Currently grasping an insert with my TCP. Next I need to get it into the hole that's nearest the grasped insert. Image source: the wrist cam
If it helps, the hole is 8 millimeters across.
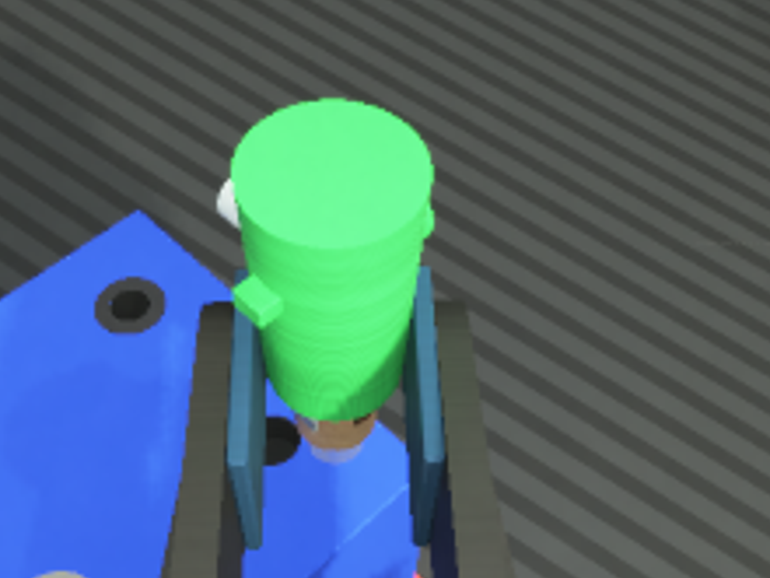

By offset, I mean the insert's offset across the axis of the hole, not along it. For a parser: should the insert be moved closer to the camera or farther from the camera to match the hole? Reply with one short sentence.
It should be moved farther from the camera.

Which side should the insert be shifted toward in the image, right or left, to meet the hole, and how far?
Left, 9 mm

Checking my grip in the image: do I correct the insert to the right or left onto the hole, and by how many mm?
Left, 9 mm

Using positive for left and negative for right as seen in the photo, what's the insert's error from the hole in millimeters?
-9 mm
